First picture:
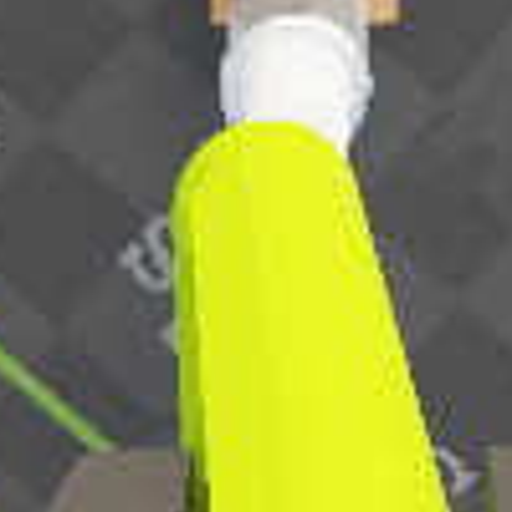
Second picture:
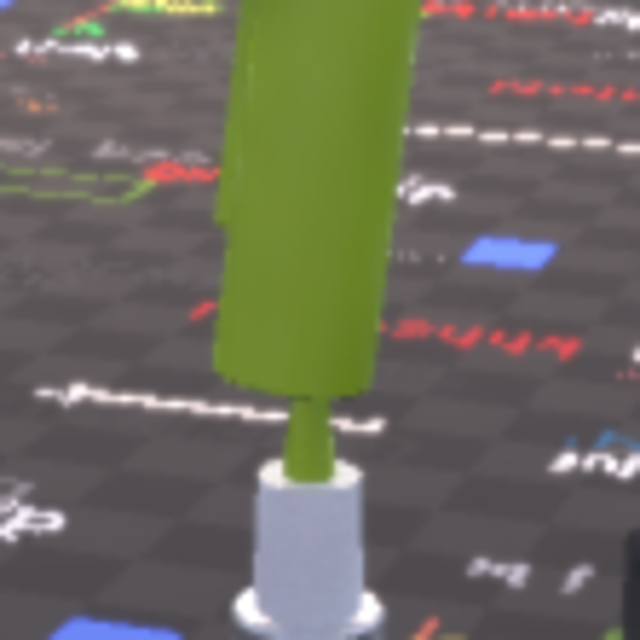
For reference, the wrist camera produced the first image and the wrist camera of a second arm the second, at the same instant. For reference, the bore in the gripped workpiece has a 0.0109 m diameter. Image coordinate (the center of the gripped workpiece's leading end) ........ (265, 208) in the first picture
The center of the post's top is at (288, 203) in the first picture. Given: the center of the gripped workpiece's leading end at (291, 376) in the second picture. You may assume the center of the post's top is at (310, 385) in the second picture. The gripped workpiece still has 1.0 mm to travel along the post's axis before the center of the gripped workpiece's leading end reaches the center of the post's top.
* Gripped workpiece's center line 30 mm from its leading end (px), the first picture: (306, 465)
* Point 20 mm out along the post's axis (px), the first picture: (280, 355)
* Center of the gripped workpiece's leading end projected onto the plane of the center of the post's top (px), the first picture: (266, 202)
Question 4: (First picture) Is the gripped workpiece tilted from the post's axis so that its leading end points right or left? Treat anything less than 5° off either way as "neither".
Left
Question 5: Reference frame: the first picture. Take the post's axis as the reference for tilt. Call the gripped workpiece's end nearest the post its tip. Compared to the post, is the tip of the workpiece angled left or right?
Left.
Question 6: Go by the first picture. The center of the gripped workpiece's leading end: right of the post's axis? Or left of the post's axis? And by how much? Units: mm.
Left, 1.8 mm
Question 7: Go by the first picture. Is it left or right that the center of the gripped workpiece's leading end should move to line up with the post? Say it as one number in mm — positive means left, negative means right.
-1.8
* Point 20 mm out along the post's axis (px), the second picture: (312, 164)
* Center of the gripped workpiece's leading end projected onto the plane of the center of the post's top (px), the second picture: (291, 387)
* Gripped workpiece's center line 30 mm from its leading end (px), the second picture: (334, 42)
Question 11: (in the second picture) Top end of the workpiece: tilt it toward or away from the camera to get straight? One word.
toward
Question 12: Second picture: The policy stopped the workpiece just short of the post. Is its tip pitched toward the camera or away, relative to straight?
Its tip is pitched toward the camera.
